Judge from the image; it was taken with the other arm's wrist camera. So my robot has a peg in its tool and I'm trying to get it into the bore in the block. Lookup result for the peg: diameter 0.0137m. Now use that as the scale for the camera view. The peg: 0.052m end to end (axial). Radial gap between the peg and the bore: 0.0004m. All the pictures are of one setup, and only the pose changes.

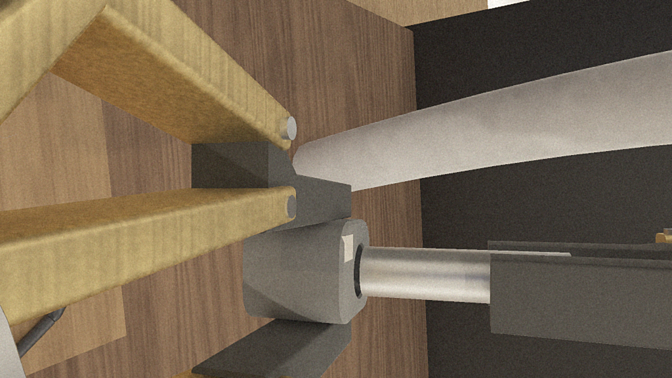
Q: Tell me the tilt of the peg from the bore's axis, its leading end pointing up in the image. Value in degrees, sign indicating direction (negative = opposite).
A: -0.2
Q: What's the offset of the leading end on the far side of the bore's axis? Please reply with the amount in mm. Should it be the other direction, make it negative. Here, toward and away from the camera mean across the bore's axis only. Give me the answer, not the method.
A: -0.2
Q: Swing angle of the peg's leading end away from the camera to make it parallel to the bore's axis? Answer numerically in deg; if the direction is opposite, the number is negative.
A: 0.1
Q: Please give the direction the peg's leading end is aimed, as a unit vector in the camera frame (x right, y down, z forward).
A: [-0.96, 0.00, 0.27]
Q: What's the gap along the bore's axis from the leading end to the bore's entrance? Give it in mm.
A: 1.4 mm

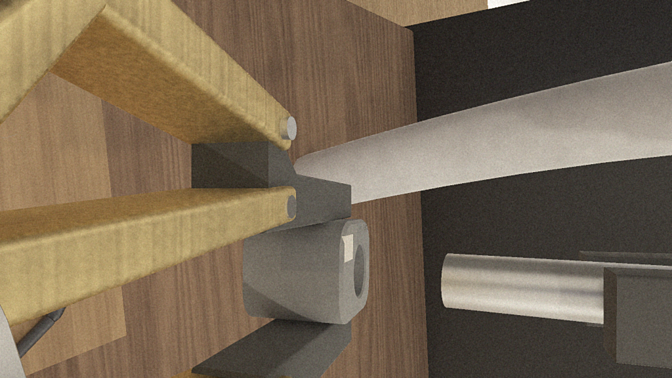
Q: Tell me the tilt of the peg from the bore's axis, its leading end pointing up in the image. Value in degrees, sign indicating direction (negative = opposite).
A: 1.6
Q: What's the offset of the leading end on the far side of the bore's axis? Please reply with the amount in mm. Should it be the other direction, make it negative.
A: -4.2
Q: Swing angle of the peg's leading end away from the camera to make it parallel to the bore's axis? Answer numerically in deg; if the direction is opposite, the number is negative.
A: -10.1
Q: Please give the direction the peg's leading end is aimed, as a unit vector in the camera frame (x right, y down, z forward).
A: [-0.90, 0.00, 0.44]
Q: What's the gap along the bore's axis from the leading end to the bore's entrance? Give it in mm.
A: 24.2 mm

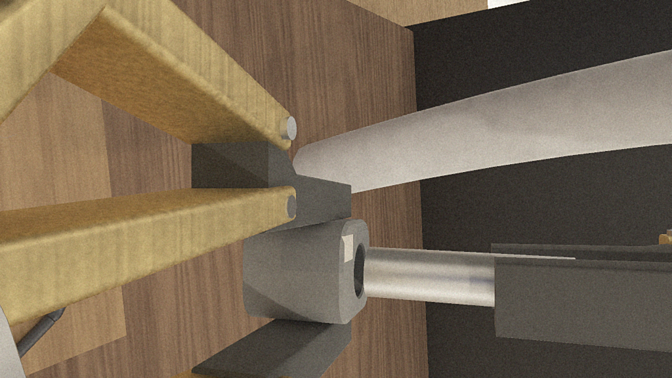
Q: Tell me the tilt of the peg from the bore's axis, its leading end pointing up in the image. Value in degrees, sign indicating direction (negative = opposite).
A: 1.0
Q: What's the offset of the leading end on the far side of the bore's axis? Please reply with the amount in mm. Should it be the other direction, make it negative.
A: 0.0
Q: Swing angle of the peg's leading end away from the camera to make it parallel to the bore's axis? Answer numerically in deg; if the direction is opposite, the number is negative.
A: 0.2
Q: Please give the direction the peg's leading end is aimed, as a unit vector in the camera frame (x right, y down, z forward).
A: [-0.96, -0.02, 0.27]
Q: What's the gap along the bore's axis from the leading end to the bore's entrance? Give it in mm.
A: 2.4 mm

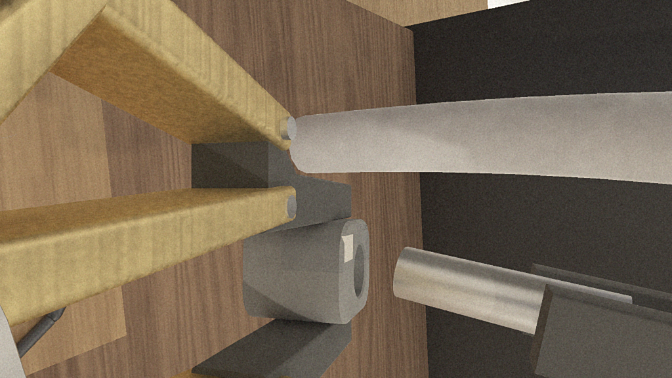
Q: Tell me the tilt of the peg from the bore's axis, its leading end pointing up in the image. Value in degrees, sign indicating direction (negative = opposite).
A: 10.7
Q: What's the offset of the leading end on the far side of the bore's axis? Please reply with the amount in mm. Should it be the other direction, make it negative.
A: -2.6
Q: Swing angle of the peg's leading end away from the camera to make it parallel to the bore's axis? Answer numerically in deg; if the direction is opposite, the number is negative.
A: -8.9
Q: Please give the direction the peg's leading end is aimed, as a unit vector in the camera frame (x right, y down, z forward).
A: [-0.88, -0.16, 0.44]
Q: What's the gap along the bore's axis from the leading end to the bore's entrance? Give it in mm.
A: 12.2 mm

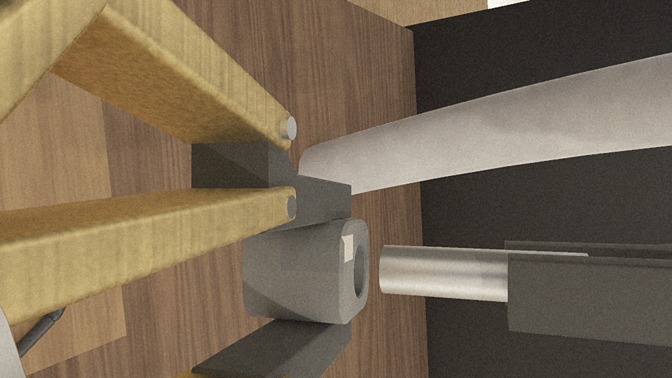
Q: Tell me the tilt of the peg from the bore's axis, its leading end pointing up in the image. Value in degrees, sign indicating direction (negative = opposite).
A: 0.6
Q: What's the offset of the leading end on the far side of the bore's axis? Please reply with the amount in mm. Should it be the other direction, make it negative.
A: 5.1
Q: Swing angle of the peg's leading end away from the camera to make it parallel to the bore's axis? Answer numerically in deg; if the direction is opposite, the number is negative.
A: -2.3
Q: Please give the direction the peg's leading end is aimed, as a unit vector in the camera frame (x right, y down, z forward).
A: [-0.95, 0.00, 0.32]
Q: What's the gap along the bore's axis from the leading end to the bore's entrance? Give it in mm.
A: 6.0 mm

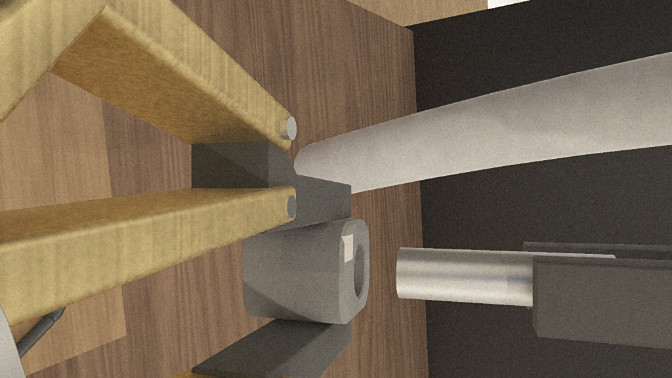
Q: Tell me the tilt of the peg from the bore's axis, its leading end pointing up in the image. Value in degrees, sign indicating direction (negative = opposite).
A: 0.0
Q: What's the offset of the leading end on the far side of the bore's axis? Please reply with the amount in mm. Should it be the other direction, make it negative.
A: 0.0
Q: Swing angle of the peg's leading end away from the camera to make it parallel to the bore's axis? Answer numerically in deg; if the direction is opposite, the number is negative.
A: 0.0
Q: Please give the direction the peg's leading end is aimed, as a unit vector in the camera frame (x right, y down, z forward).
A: [-0.96, 0.00, 0.28]
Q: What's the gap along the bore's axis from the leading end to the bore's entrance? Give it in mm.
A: 11.2 mm

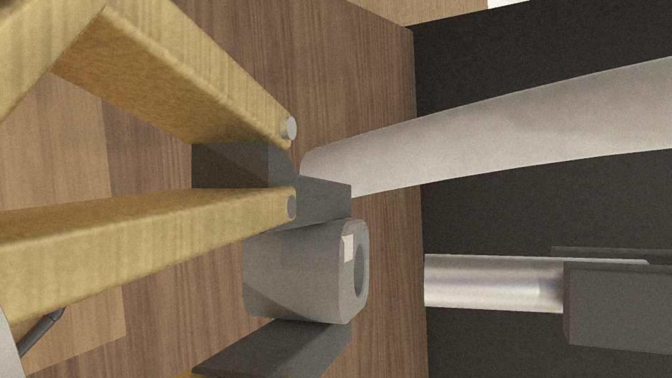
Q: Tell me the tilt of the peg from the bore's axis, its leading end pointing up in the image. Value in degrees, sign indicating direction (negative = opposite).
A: -0.8
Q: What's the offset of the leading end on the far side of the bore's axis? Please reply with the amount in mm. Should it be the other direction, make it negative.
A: -2.3
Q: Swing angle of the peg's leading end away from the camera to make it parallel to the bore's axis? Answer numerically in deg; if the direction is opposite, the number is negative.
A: 3.4
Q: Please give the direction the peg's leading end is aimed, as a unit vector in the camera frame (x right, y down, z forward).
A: [-0.98, 0.00, 0.22]
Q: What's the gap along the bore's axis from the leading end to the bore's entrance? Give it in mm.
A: 18.2 mm

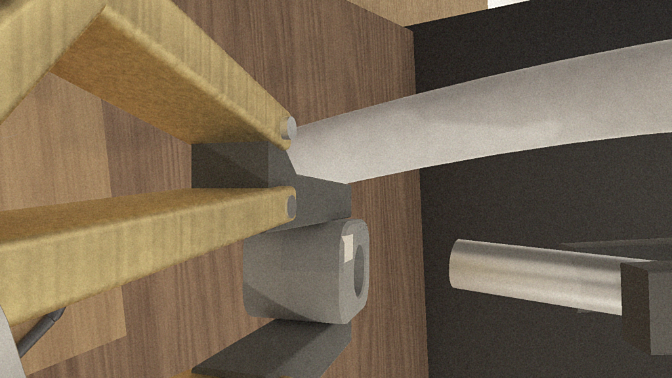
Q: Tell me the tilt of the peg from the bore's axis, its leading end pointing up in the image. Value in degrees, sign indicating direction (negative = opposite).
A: 5.4
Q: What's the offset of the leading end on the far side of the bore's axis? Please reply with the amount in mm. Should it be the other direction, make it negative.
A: 7.7
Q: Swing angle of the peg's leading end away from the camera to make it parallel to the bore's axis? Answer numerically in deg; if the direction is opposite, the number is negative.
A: -15.0
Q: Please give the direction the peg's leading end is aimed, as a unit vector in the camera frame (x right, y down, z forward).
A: [-0.85, -0.05, 0.52]
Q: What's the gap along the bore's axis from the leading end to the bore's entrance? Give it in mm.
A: 26.1 mm
